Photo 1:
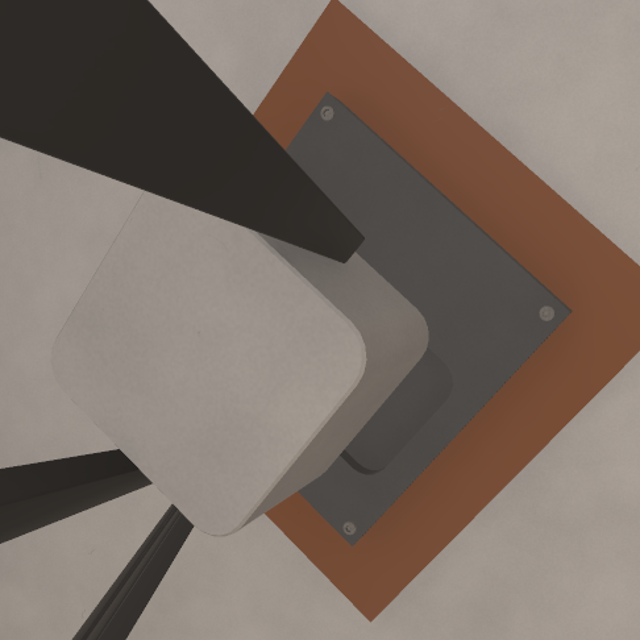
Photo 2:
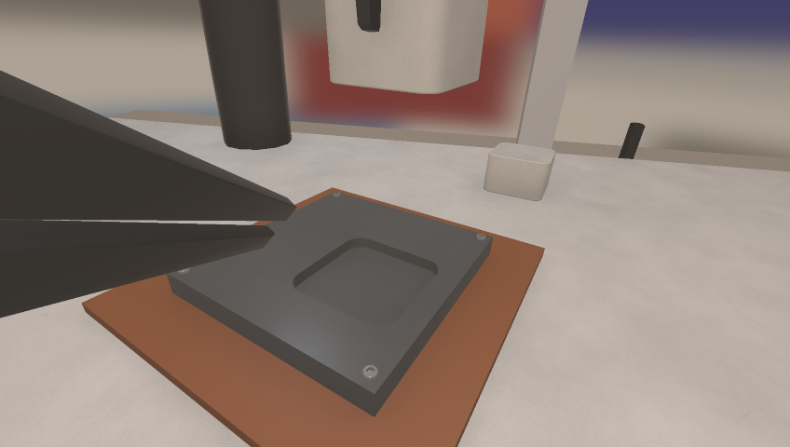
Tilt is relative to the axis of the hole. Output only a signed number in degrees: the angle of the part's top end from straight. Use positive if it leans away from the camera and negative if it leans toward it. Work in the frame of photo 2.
-2
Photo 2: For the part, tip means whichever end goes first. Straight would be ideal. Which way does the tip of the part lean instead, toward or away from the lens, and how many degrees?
Away from the lens, 2°
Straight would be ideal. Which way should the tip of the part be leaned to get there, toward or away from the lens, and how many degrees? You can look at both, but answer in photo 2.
Toward the lens, 2°
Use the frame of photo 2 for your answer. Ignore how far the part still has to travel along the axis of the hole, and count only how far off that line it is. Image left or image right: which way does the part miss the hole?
Image right
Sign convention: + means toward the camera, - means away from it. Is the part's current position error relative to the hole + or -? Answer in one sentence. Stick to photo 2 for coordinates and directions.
The error is -.
